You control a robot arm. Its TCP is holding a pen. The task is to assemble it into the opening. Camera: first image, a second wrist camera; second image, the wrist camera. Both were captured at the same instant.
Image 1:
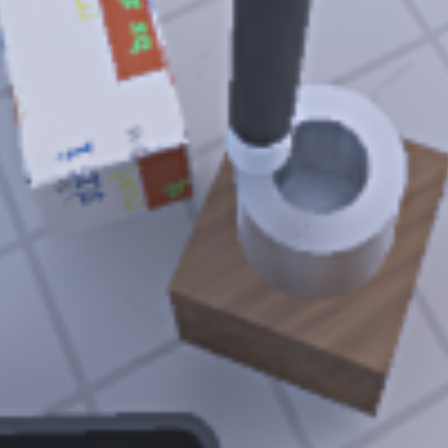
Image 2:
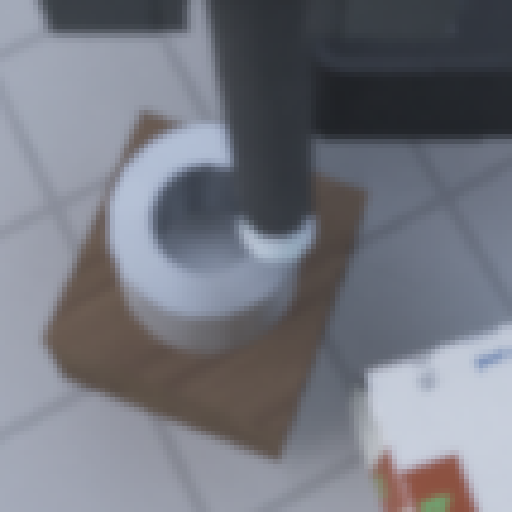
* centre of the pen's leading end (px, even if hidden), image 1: [258, 146]
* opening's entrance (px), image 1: [320, 165]
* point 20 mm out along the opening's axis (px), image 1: [324, 116]
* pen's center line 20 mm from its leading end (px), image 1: [263, 95]
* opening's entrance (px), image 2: [206, 217]
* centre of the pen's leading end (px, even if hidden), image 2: [278, 227]
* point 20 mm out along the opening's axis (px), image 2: [204, 176]
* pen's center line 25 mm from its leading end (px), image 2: [273, 174]
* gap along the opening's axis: 2.8 mm
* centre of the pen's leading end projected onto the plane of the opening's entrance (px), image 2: [277, 232]
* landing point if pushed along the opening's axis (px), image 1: [258, 152]
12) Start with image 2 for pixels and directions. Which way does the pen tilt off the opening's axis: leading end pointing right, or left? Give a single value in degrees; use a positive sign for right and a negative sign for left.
3
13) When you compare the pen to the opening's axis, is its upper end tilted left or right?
left
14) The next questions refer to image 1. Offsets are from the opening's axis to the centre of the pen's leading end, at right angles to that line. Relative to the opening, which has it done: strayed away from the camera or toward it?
away
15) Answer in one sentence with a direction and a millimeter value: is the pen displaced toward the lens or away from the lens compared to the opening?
It is displaced 2.0 mm away from the lens.
